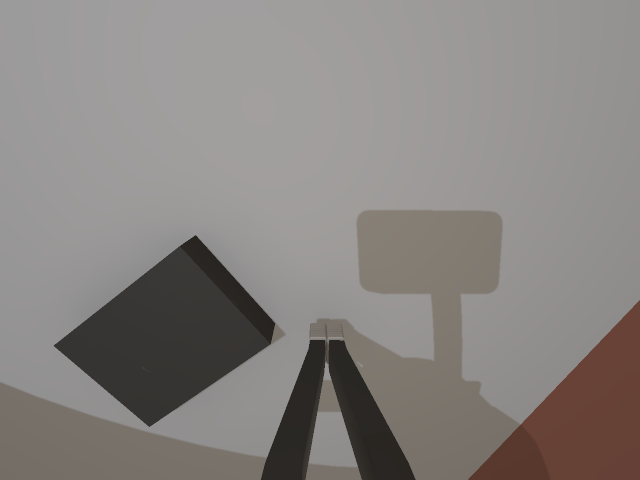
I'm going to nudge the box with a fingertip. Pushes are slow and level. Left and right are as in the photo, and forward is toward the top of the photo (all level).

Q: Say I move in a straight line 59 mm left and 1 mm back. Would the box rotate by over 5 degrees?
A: No.
